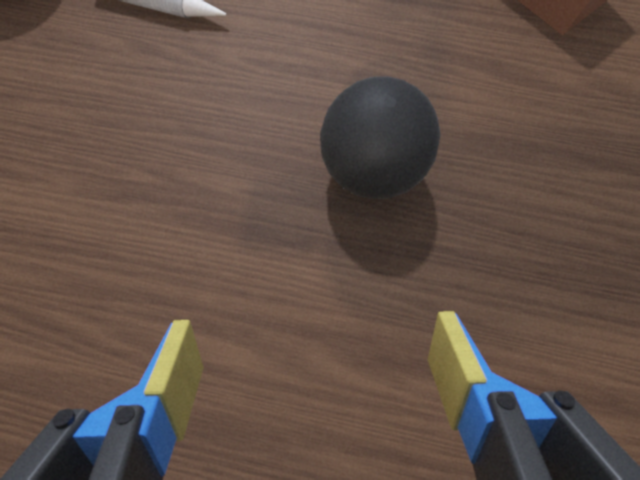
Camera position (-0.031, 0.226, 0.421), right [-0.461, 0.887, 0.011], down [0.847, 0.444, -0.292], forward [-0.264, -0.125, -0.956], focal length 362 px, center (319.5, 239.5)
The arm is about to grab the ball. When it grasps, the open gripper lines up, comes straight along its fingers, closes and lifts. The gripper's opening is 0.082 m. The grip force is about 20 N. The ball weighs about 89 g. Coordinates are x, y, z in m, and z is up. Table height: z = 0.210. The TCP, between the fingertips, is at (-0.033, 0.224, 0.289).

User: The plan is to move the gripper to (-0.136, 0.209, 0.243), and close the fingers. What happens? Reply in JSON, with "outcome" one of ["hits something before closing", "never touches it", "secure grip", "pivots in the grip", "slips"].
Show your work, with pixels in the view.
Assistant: Open fingertips: (303, 159) and (451, 156)
Their height above the table: 0.033 m
Way in: clear.
The fingers overlap it by 0.024 m from their tips.
Width at the pads: 0.062 m
Once gripped, the pads press on it about 20° from head-on.
Weight: about 89 g
Center of mass: (378, 140)
The pads can hold that.
Answer: {"outcome": "secure grip"}

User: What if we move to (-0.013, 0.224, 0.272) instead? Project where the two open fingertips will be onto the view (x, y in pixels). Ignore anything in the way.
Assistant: (181, 395) and (398, 387)

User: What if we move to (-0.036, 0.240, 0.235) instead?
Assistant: (264, 356) and (431, 350)
